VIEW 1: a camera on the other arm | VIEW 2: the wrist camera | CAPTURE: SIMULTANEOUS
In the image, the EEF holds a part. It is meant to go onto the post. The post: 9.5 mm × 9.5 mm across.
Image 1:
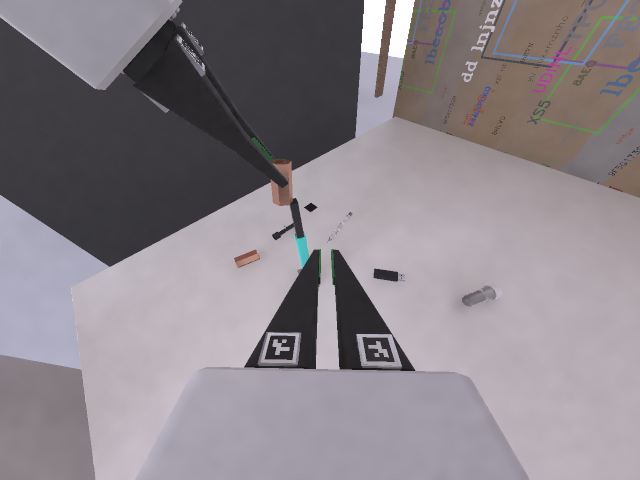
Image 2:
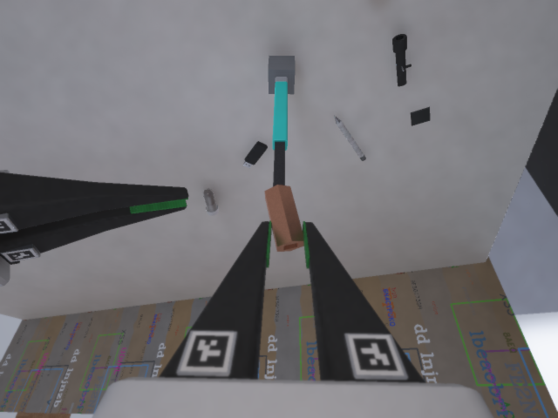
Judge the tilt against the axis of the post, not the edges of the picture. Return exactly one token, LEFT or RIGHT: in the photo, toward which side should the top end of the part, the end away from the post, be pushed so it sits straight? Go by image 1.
LEFT
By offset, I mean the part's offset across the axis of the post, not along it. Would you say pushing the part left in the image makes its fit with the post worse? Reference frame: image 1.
Yes
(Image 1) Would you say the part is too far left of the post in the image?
Yes
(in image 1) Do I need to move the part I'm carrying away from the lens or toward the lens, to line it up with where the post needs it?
I need to move it away from the lens.
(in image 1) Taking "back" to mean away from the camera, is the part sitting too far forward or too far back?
too far forward
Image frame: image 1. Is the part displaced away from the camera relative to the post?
No
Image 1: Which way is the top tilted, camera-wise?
Away from the camera.
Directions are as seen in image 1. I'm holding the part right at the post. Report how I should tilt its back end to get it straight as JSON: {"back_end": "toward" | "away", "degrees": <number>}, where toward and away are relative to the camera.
{"back_end": "toward", "degrees": 15}
